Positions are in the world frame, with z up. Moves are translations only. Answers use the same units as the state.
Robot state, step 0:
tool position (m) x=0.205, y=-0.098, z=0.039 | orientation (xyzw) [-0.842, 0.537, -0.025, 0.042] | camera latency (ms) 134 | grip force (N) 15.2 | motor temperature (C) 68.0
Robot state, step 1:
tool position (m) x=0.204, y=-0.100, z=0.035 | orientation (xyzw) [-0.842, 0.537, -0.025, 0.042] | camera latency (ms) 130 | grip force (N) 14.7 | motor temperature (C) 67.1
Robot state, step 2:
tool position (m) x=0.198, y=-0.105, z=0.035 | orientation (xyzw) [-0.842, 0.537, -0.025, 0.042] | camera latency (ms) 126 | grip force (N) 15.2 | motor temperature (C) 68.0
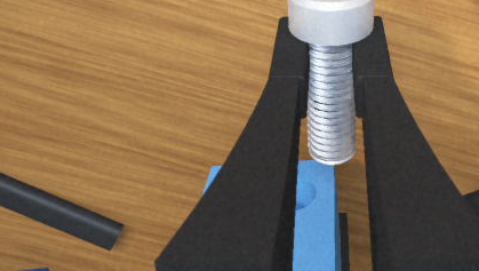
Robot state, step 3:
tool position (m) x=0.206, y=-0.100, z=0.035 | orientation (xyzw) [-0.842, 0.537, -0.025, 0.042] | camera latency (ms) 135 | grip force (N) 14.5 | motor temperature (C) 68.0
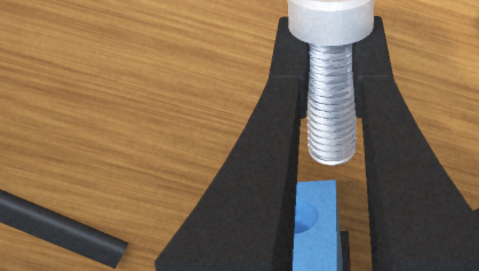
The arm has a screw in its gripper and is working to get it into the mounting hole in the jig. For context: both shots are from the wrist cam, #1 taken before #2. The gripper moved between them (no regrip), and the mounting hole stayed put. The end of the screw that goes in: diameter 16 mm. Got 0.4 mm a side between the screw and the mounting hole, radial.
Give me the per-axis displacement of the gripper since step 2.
x=0.008, y=0.005, z=0.000
